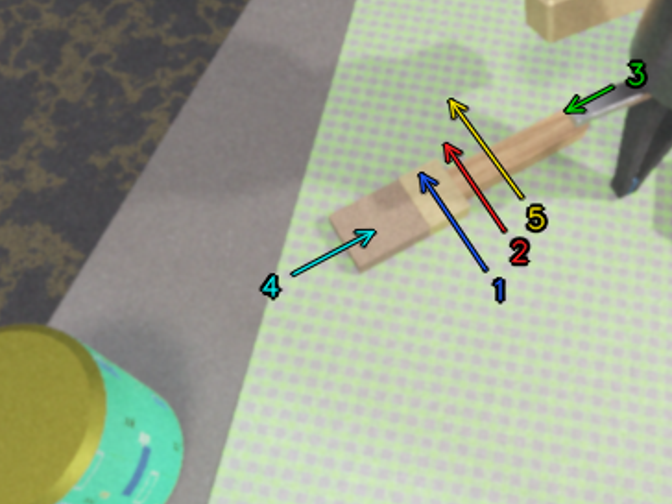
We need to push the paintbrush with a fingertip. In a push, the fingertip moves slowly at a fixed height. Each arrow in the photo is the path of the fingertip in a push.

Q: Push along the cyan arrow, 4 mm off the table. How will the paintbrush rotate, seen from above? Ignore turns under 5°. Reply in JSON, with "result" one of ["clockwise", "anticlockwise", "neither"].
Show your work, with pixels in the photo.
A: The push goes from (293, 274) to (372, 231).
In the photo, it goes mostly right.
The center of mass is at (452, 187).
The push's line passes through the center of mass.
Pushing right, through the center of mass, slides it with almost no turn.
Answer: {"result": "neither"}
